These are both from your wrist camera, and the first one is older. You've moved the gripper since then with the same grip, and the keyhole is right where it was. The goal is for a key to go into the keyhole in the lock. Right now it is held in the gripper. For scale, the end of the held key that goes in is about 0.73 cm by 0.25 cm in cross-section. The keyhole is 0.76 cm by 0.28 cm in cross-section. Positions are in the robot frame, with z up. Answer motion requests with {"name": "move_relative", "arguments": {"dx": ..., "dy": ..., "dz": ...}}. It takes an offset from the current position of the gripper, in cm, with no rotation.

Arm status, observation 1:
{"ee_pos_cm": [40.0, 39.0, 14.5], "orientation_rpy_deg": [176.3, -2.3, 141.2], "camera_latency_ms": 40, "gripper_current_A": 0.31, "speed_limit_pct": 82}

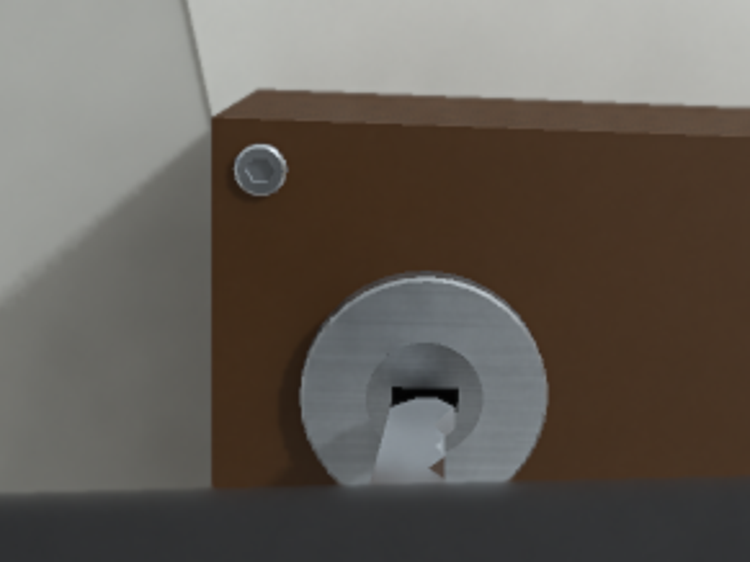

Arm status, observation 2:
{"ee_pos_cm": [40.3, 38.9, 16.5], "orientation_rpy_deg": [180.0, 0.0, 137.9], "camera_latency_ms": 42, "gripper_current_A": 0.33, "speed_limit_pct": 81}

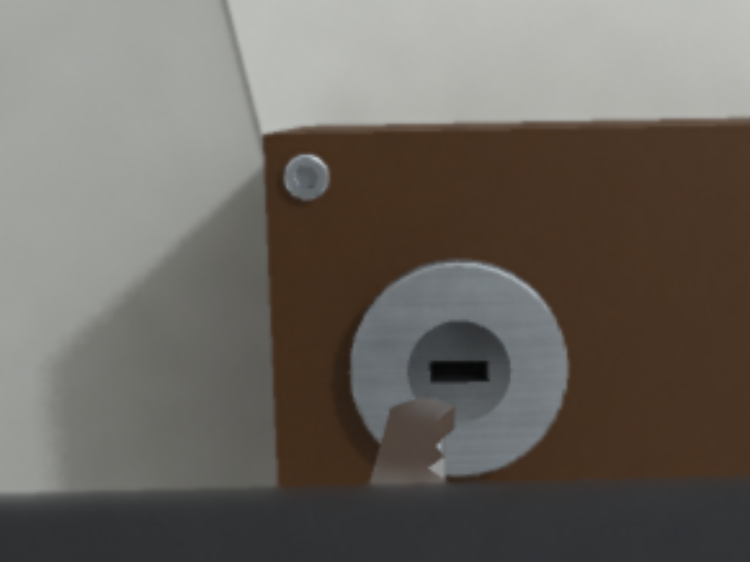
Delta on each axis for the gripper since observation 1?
[0.3, -0.1, 2.0]
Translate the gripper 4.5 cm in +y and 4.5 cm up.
{"name": "move_relative", "arguments": {"dx": 0.0, "dy": 4.5, "dz": 4.5}}
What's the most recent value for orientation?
[180.0, 0.0, 137.9]
